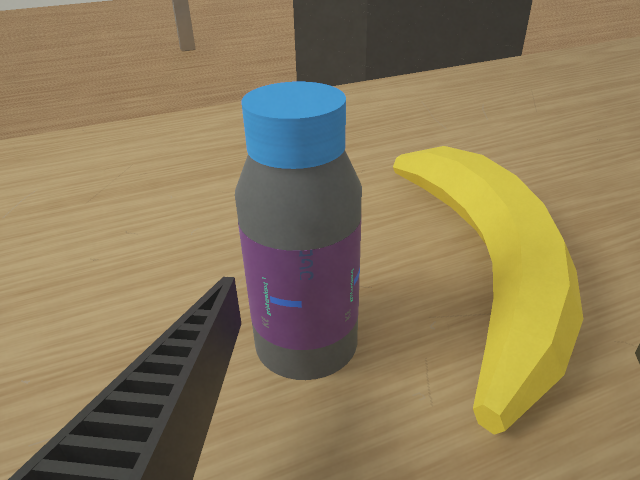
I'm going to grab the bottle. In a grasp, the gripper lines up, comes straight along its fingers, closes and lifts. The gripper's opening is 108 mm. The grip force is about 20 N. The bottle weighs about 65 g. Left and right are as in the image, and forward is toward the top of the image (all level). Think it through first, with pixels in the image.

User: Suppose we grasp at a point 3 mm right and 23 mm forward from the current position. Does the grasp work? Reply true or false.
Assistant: Open fingertips: [256, 252] and [615, 273]
Their height above the table: 43 mm
Way in: a finger hits the bottle at [253, 288].
Answer: false
